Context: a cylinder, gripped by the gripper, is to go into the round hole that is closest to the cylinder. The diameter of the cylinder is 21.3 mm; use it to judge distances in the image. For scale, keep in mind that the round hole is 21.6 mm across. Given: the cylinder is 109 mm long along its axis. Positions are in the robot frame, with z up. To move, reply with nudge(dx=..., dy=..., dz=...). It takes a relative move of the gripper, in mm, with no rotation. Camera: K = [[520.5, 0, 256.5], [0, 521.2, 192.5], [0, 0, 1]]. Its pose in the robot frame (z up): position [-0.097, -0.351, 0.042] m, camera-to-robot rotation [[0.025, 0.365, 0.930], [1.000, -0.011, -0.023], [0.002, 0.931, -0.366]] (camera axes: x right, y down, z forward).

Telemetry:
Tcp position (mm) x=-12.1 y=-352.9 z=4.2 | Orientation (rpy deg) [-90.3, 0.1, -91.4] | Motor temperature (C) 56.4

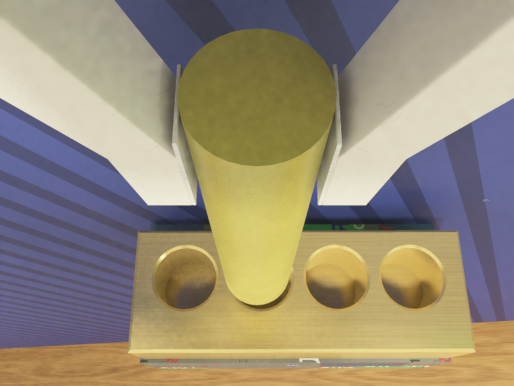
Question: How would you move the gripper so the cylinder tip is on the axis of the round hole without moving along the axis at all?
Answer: nudge(dx=0.0, dy=1.4, dz=-0.6)
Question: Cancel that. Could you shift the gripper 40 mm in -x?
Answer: nudge(dx=-40.0, dy=0.0, dz=0.0)
